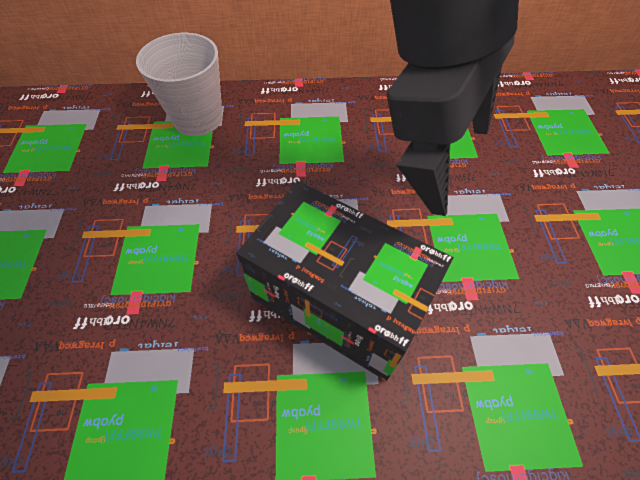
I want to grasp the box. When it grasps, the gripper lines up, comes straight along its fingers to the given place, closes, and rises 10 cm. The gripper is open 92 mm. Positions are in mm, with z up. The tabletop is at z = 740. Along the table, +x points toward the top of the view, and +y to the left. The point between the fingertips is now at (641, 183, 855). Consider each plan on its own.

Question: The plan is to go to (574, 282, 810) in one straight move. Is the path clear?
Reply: No.

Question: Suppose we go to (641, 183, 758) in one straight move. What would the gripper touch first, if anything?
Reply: The box

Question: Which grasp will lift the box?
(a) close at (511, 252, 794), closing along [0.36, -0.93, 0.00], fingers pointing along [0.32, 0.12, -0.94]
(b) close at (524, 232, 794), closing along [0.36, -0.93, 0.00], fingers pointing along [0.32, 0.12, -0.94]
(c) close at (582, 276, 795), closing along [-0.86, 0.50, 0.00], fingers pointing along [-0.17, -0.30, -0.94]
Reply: (c)
